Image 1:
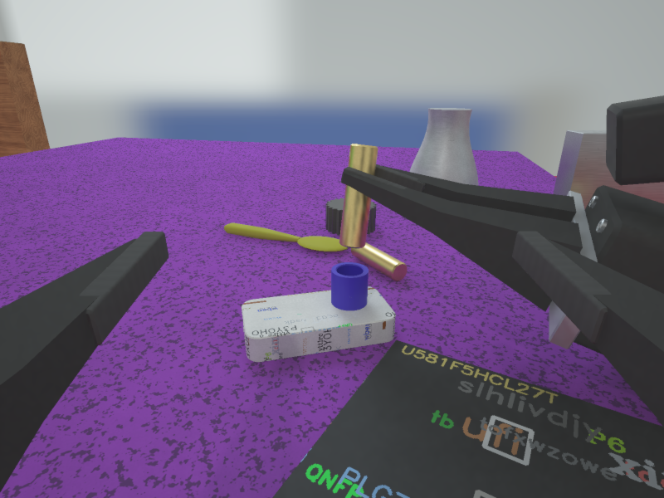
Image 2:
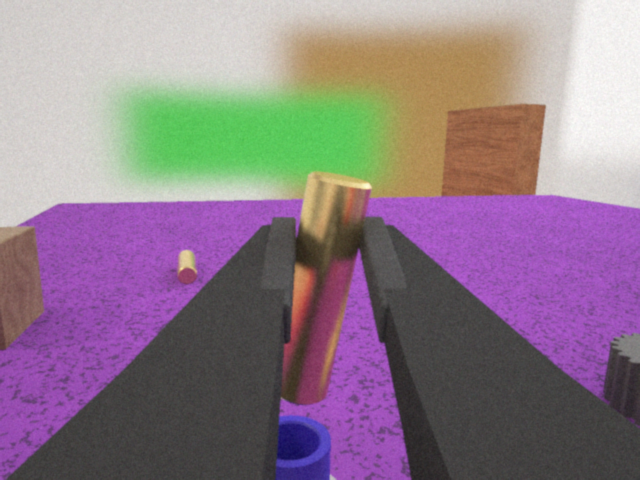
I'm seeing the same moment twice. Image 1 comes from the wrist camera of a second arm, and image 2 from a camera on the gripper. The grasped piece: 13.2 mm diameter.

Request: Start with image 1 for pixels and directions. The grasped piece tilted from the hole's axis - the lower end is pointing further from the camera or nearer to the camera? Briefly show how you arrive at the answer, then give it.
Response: Lower end at [352, 245]
30 mm back along its center line: [359, 185]
If it were straight, that would be at [353, 186]
The difference has a component of 2.0 px further from the camera
At about 0.48 px/mm, that's 2.0 / 0.48 = 4.2 mm
Its top leans asin(4.2 / 30) = 8° that way, so its lower end points nearer to the camera
Answer: Nearer
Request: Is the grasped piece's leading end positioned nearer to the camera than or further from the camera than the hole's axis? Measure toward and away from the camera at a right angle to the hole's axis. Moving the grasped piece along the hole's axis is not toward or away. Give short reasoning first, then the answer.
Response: Image 1: lower end at [352, 245], hole at [349, 269]
Image 2: lower end at [298, 389], hole at [290, 439]
Let g be the gap along the axis, d the offset away from image 1's camera, and s the offset to the right in image 1
s ≈ 0.7 mm
In image 1 it looks 12.2 mm out along the axis: 0.91 g + 0.42 d = 12.2
In image 2 it looks 1.8 mm across the axis (right is positive): 0.93 d + 0.36 s = 1.8
Solving: g = 12.6 mm, d = 1.7 mm
Answer: Further
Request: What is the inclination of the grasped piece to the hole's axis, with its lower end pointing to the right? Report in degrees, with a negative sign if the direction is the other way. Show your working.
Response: Lower end at [352, 245]
30 mm back along its center line: [359, 185]
If it were straight, that would be at [353, 186]
The difference has a component of 5.8 px to the right
At about 2.1 px/mm, that's 5.8 / 2.1 = 2.8 mm
Its top leans asin(2.8 / 30) = 5° that way, so its lower end points to the left
Answer: -5
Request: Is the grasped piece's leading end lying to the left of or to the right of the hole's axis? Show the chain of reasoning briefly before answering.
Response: Lower end at [352, 245], hole at [349, 269]
Gap along the axis ≈ 12.6 mm
Pushed straight in, it lands at [351, 268]
Its miss has a component of 1.4 px to the right
Scale that way ≈ 1.97 px/mm
Offset = 1.4 / 1.97 = 0.7 mm
Answer: Right
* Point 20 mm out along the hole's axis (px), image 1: [350, 232]
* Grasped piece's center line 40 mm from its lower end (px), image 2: [332, 219]
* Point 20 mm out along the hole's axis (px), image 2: [291, 359]
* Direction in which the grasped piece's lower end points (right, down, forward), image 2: [-0.18, 0.96, 0.23]
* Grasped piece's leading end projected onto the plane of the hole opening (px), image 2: [298, 439]
